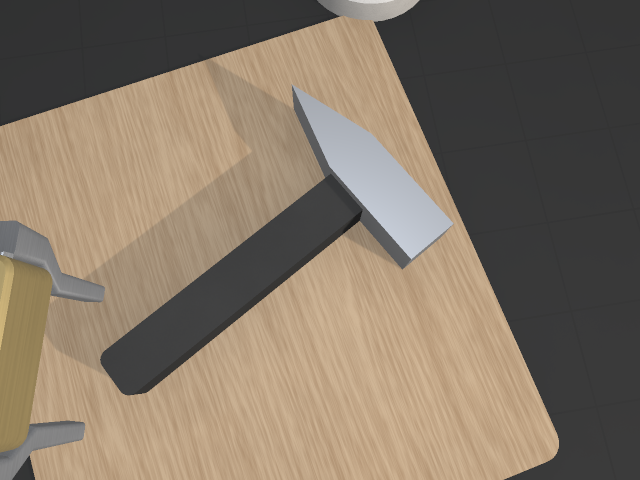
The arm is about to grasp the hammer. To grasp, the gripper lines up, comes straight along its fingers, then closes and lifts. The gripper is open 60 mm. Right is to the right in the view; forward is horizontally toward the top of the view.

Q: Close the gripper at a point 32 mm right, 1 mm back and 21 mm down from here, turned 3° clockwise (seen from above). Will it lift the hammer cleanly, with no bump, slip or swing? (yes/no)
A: no
